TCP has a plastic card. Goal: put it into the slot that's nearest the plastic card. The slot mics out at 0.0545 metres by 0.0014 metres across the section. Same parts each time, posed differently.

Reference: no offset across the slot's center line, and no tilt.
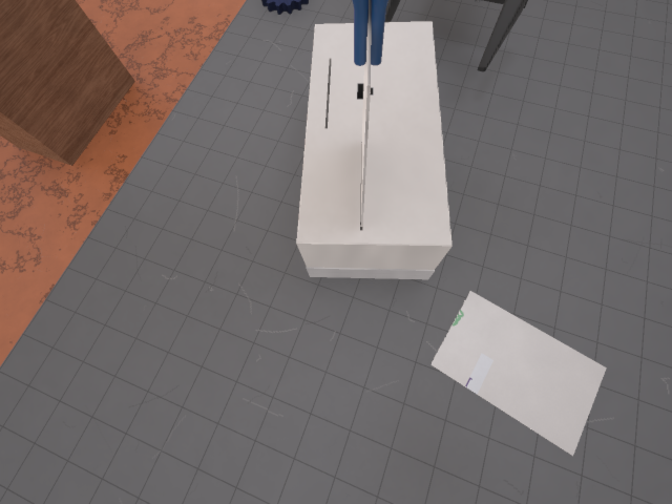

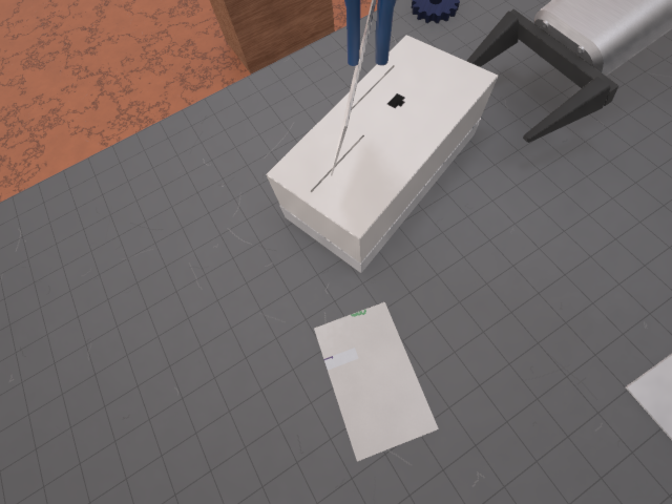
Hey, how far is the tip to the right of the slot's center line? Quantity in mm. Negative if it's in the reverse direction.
5.0
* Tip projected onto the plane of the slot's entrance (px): (346, 168)

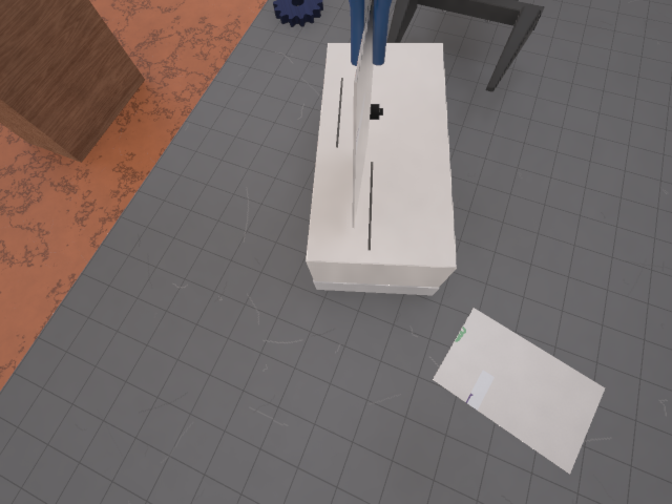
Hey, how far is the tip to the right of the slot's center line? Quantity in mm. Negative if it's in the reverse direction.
-6.1
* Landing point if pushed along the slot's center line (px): (360, 194)

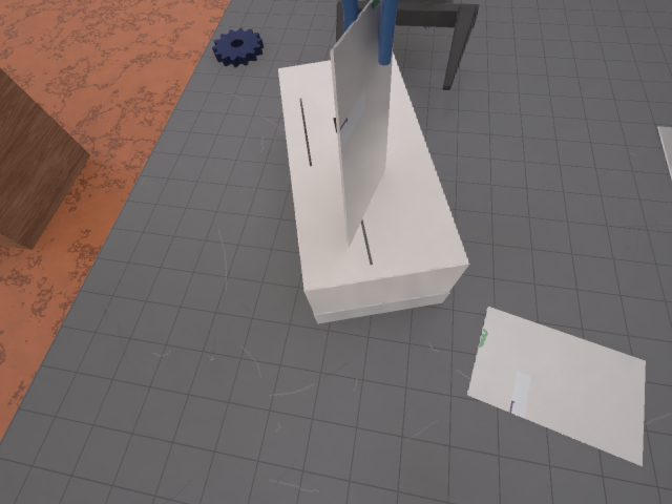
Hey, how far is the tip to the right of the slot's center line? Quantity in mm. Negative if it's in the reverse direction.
3.4
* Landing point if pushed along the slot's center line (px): (367, 209)

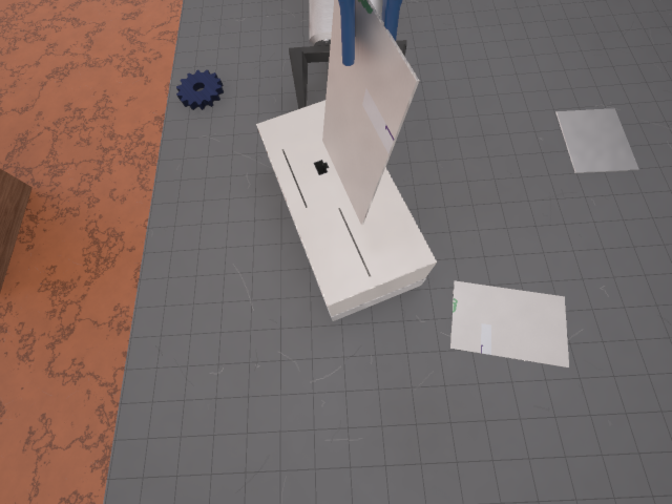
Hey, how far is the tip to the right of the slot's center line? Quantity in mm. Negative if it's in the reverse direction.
-5.9
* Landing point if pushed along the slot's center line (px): (344, 228)
